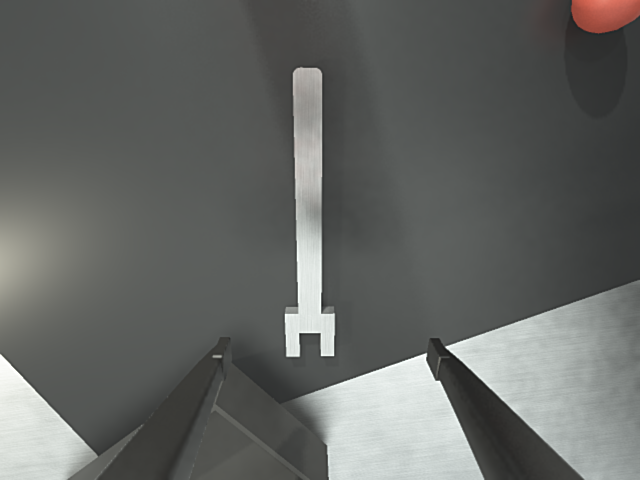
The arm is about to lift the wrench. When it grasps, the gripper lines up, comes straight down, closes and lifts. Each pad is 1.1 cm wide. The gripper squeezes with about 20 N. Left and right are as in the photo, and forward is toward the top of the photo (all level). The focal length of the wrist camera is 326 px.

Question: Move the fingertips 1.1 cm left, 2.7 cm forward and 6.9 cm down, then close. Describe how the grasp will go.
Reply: It's held firmly, and lifts cleanly.

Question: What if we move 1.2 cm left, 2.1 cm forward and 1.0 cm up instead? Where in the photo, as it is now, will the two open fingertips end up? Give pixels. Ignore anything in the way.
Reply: [195, 324] and [414, 325]

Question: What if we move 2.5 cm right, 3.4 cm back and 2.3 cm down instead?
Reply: [287, 368] and [449, 369]

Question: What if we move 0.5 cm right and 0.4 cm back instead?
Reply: [242, 354] and [436, 355]

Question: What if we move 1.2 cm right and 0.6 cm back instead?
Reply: [257, 357] and [449, 357]
